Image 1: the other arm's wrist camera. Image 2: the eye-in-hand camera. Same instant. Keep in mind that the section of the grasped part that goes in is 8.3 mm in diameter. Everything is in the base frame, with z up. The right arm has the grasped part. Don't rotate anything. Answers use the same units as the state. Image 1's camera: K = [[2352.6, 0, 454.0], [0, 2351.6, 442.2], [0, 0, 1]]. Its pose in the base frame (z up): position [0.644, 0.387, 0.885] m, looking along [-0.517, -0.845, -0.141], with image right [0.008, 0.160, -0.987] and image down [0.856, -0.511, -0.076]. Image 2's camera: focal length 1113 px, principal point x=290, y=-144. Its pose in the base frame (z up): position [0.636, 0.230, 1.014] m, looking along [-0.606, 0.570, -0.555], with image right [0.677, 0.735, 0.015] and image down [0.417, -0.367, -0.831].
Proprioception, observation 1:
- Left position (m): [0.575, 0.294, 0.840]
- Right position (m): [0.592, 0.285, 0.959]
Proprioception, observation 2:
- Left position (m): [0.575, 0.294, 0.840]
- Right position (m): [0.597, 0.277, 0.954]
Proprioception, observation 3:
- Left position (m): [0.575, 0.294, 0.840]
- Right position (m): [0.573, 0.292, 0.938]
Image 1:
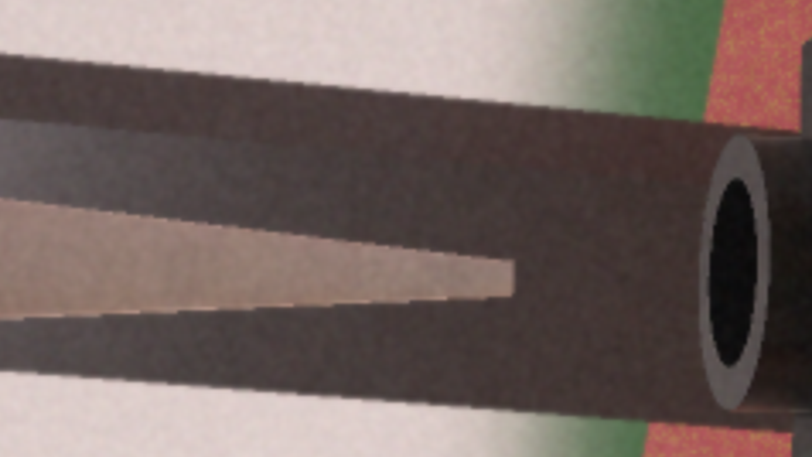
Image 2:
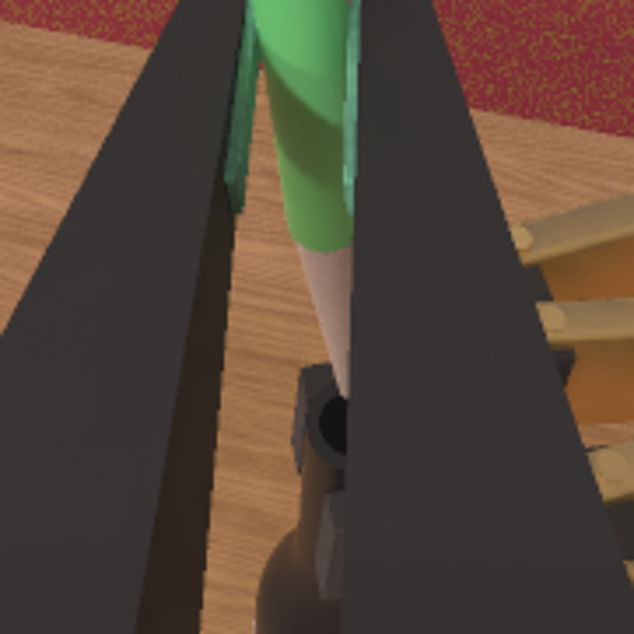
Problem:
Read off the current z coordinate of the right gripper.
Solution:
0.938 m

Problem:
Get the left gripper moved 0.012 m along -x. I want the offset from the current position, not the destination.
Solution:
[-0.012, 0.000, 0.000]
